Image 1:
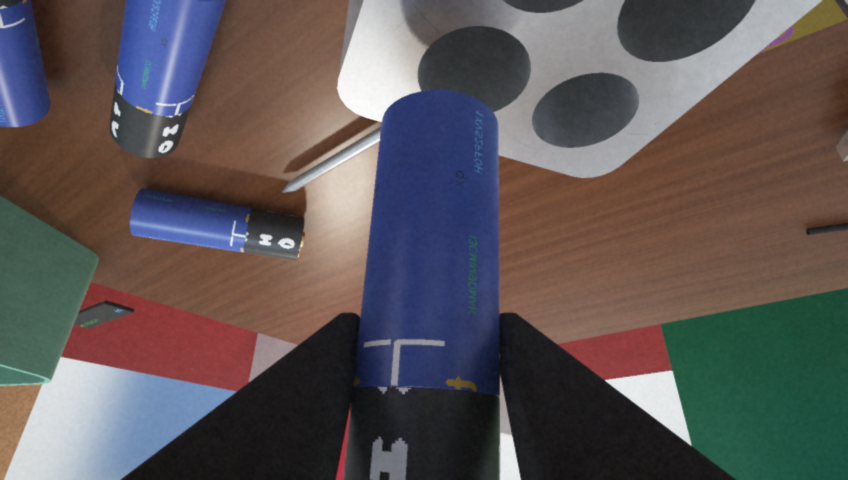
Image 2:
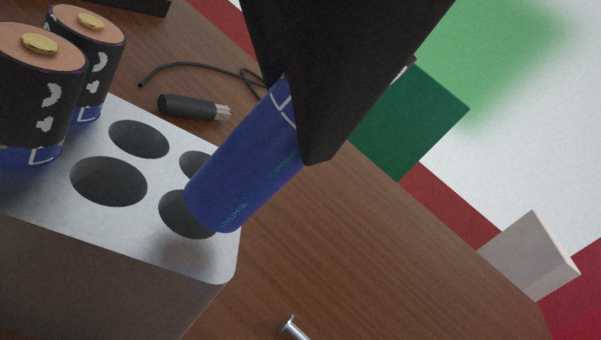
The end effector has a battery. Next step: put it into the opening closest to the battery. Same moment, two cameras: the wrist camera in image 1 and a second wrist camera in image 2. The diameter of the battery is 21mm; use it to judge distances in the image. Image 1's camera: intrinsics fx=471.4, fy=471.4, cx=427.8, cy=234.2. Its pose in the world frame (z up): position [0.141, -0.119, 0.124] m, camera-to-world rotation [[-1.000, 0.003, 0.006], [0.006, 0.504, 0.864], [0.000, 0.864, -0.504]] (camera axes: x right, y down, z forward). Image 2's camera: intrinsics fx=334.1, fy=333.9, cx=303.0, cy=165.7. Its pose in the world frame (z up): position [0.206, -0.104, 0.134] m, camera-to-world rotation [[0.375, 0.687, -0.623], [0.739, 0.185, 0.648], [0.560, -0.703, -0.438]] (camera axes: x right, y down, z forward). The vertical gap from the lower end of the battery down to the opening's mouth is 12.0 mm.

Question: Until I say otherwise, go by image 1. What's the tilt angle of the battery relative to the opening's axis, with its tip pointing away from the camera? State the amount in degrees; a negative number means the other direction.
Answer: -7

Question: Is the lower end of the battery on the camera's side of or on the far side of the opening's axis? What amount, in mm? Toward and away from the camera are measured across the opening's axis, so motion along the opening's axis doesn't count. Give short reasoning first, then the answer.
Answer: Image 1: tip at (439, 126), opening at (473, 75)
Image 2: tip at (213, 205), opening at (191, 213)
Let g be the gap along the axis, d the offset away from image 1's camera, and s the offset to the right in image 1
s ≈ -6.7 mm
In image 1 it looks 8.1 mm out along the axis: 0.66 g + 0.75 d + 0.04 s = 8.1
In image 2 it looks 4.5 mm across the axis (right is positive): 0.79 d - 0.61 s = 4.5
Solving: g = 12.1 mm, d = 0.5 mm
Answer: far side, 0.5 mm

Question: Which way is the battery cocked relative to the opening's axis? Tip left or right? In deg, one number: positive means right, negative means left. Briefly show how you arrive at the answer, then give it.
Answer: Tip at (439, 126)
50 mm back along its center line: (424, 424)
If it were straight, that would be at (444, 420)
The difference has a component of 23.6 px left
At about 7.46 px/mm, that's 23.6 / 7.46 = 3.2 mm
Its tail end leans asin(3.2 / 50) = 4° that way, so its tip points right
Answer: +4
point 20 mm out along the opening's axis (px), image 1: (479, 157)
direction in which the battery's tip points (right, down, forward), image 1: [0.05, -0.92, 0.38]
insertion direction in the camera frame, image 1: [0.00, -0.86, 0.50]
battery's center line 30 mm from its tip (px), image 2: (275, 141)
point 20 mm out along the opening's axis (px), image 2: (217, 171)
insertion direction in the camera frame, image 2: [-0.56, 0.70, 0.44]
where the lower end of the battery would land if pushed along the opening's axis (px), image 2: (197, 229)
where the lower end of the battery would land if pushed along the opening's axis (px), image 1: (438, 80)

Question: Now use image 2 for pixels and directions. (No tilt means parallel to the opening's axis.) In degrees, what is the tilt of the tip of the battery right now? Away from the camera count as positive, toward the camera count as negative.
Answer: -2°
